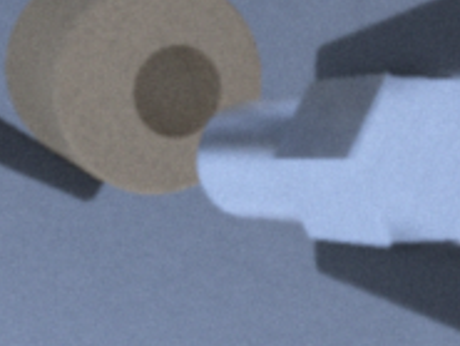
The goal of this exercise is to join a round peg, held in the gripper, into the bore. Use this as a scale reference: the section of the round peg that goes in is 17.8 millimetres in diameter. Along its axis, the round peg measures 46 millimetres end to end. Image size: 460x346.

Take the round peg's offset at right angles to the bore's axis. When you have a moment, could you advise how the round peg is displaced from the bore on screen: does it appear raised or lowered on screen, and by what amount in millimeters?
Lowered, 6.7 mm
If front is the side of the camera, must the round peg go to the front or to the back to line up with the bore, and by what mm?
To the back, 6.9 mm.
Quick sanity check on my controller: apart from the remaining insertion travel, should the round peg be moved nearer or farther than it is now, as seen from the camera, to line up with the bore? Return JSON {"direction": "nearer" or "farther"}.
{"direction": "farther"}
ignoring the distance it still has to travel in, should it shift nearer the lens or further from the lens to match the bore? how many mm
further from the lens, 6.9 mm
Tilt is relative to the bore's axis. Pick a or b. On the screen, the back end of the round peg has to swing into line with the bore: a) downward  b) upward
a
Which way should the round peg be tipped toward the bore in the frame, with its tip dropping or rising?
rising
